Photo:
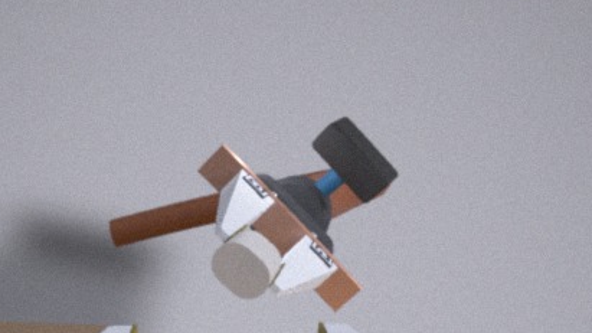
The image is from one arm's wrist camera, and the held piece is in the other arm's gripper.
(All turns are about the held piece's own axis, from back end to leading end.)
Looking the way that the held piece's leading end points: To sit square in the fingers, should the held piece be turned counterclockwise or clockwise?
counterclockwise

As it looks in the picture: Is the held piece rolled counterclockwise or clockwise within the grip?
counterclockwise

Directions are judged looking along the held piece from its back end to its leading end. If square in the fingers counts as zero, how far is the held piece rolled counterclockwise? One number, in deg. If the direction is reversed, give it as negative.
-4

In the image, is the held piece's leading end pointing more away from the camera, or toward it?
toward
